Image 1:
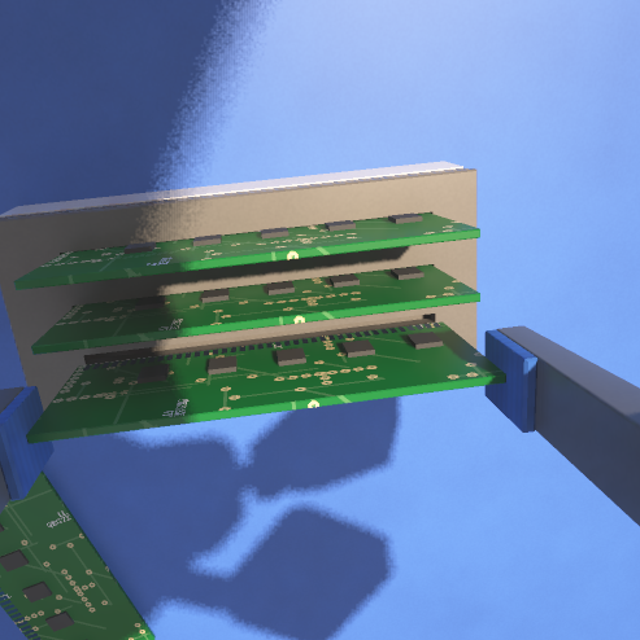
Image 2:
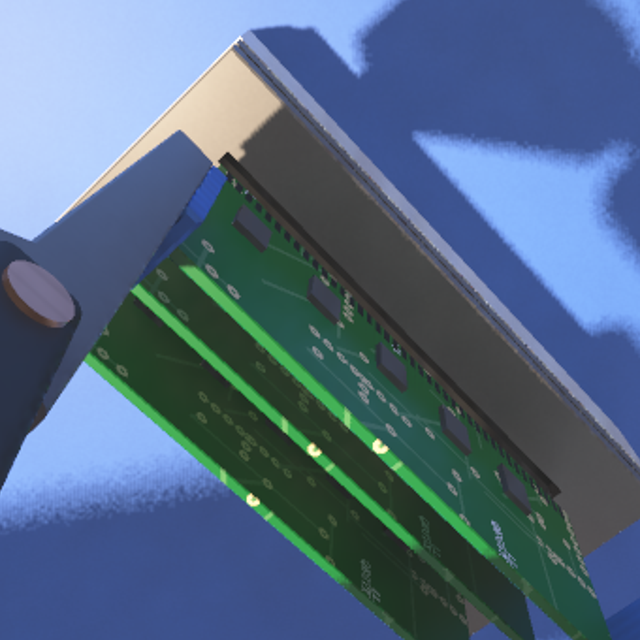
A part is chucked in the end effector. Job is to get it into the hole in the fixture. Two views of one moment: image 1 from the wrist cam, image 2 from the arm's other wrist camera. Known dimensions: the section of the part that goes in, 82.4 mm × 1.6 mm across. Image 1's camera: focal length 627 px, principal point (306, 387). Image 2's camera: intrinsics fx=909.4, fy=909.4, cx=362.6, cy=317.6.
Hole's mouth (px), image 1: (262, 338)
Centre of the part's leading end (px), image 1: (264, 346)
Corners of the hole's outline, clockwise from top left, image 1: (89, 354), (430, 313), (430, 323), (91, 364)
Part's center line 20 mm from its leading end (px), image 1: (267, 375)
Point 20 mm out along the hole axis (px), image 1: (266, 365)
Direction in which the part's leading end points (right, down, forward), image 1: [-0.10, -0.35, 0.93]
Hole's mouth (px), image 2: (403, 339)
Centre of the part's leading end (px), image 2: (404, 355)
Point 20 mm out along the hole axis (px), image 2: (408, 395)
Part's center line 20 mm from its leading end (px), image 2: (410, 417)
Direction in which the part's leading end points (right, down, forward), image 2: [0.00, -0.39, 0.92]
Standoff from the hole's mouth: 6.6 mm
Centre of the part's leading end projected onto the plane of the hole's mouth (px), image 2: (402, 338)
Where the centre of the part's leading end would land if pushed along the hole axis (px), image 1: (263, 338)

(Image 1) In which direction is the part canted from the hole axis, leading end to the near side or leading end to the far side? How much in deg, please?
0°

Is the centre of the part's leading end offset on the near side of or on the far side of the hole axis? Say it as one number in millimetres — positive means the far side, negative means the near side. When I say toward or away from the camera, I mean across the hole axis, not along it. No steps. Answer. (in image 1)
0.0

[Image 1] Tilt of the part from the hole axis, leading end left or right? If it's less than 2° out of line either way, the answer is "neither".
neither
